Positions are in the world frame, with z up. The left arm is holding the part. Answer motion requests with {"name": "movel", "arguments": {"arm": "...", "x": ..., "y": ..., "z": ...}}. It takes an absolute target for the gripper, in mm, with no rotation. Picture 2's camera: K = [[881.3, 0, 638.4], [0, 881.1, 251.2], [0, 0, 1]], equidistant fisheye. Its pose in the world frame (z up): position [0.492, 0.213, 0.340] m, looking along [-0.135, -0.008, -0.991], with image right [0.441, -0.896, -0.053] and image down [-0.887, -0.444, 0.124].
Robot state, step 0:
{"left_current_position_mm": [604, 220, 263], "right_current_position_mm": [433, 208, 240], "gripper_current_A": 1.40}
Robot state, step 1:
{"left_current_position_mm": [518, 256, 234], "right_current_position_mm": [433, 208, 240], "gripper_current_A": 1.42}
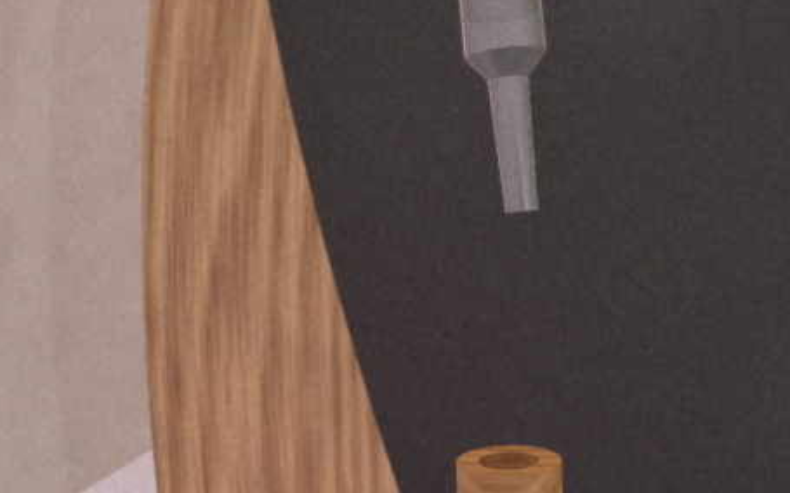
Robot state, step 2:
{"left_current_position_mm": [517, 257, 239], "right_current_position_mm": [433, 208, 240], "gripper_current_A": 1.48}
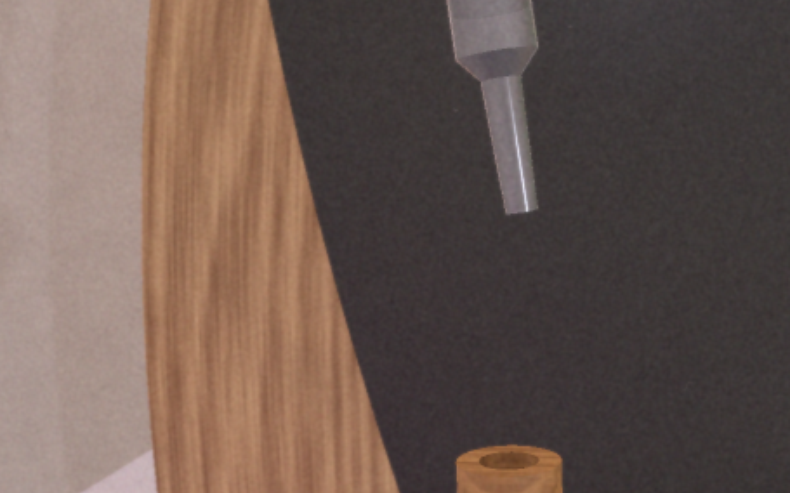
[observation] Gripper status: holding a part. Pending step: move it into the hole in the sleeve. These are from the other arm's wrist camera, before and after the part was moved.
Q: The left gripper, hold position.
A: {"name": "movel", "arguments": {"arm": "left", "x": 517, "y": 257, "z": 239}}
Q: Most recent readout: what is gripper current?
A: 1.48 A
